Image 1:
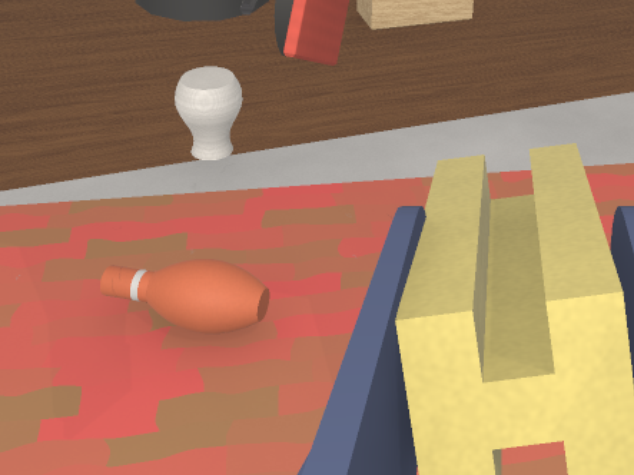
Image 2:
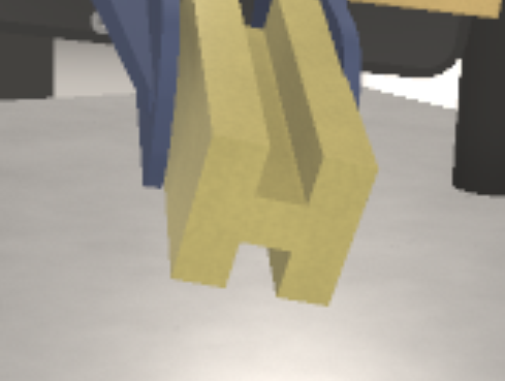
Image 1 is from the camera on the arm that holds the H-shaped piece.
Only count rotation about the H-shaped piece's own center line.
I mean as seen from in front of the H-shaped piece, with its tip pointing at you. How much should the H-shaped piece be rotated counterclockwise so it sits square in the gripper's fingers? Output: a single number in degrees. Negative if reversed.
7.1
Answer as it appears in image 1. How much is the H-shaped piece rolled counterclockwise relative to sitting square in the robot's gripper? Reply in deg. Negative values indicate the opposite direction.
7.1
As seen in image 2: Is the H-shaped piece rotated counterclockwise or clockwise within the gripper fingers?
Clockwise
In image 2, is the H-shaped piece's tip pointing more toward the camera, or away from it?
Toward
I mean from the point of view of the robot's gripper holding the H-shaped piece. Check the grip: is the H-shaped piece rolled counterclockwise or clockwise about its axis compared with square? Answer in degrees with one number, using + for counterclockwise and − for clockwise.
7.1
